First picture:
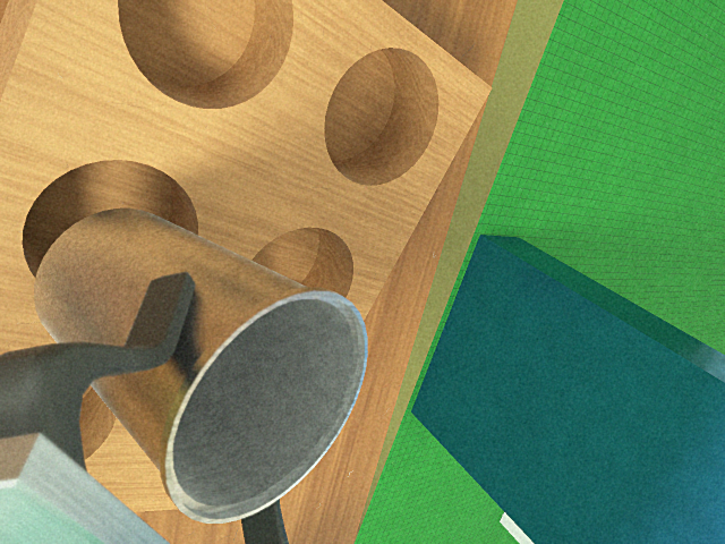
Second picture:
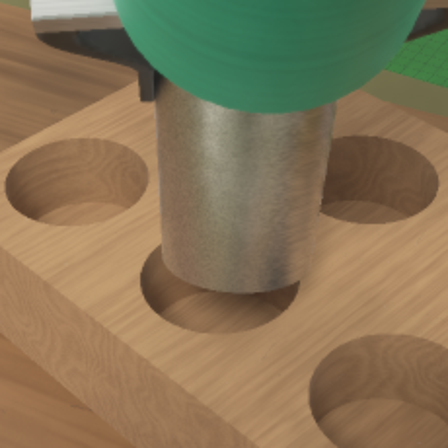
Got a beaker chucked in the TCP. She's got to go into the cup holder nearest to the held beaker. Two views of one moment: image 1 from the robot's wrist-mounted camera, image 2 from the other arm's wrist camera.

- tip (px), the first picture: x=116, y=281
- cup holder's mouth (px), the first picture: x=117, y=239
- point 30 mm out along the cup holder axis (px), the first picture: x=145, y=291
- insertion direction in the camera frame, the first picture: [-0.54, -0.46, 0.71]
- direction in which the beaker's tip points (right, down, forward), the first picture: [-0.74, -0.36, 0.57]
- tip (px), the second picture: x=236, y=257
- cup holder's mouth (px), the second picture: x=219, y=276
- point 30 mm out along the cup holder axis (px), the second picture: x=218, y=192
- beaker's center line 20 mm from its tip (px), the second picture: x=240, y=188
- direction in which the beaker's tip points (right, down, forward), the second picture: [-0.04, 0.84, 0.55]
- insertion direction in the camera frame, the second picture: [0.02, 0.67, 0.74]
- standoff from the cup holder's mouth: 12.1 mm
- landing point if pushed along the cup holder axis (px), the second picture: x=236, y=289
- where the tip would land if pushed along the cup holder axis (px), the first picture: x=106, y=260

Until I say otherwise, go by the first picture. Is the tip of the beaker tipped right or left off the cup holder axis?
left

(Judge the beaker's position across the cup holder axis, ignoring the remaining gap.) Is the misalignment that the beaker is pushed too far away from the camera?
Yes

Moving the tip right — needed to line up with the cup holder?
yes

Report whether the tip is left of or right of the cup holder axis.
left

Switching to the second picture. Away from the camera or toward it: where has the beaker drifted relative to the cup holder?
Toward it
